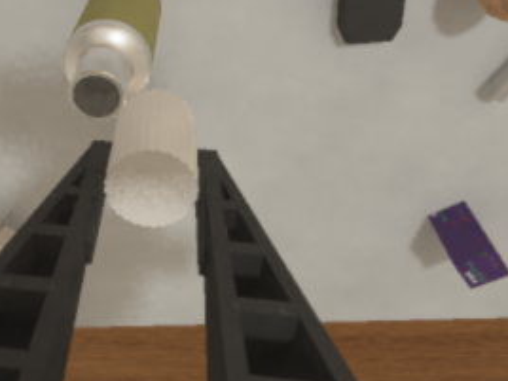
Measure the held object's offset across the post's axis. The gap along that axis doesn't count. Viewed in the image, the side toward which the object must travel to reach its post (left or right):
Left

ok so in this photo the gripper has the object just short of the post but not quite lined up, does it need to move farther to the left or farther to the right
farther to the left

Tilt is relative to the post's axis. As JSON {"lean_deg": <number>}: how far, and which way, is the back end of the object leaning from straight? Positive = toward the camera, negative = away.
{"lean_deg": 4}
